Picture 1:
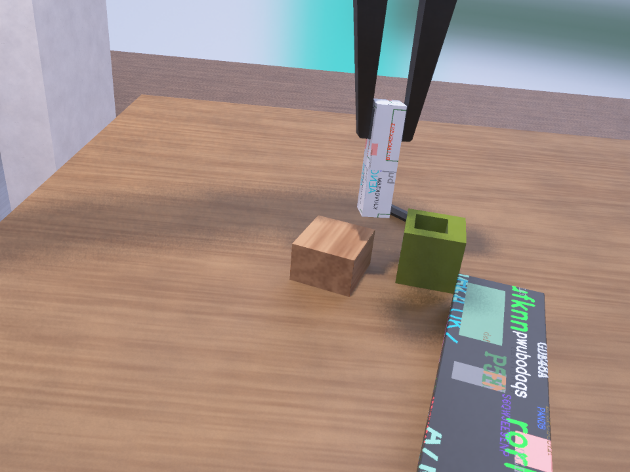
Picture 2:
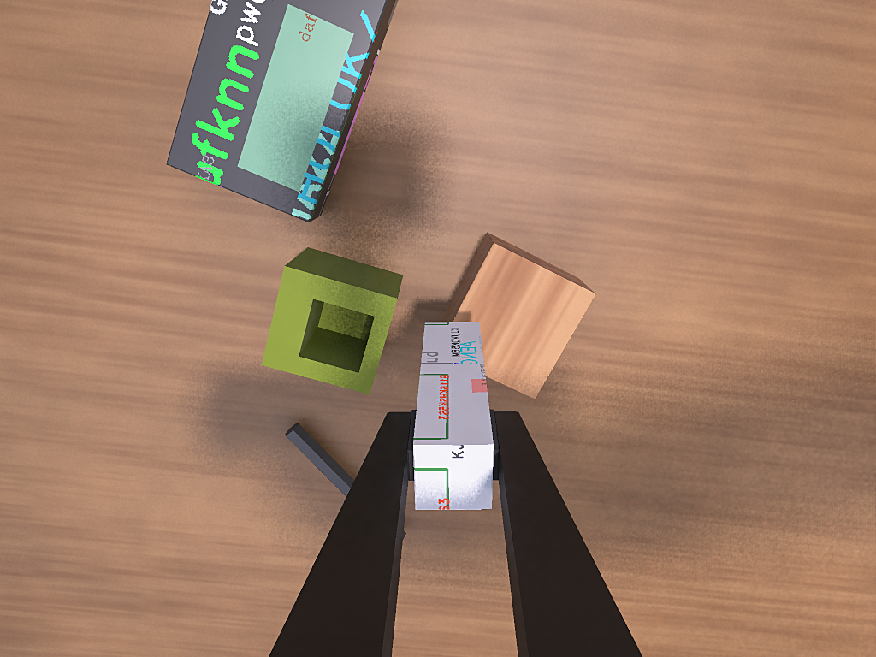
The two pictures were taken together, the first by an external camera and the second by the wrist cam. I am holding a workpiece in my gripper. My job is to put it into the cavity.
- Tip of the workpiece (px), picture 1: (372, 212)
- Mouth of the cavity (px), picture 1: (431, 223)
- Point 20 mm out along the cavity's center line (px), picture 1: (436, 197)
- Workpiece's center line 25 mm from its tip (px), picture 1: (378, 176)
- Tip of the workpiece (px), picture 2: (452, 346)
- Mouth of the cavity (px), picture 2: (336, 336)
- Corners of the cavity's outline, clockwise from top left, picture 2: (313, 298), (374, 316), (358, 373), (298, 356)
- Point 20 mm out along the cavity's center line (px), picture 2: (326, 355)
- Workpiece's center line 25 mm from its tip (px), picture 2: (452, 380)
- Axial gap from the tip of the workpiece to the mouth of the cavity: 6 mm
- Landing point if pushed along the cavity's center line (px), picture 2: (451, 340)
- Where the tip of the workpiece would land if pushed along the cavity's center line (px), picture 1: (371, 220)
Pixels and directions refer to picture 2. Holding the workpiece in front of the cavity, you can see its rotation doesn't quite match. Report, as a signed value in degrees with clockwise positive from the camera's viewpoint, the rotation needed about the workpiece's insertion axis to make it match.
+17 degrees
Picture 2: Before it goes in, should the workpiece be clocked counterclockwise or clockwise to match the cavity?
clockwise
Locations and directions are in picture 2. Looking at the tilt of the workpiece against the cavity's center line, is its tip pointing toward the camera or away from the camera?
Toward
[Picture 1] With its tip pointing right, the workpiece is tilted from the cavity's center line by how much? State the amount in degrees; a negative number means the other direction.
1
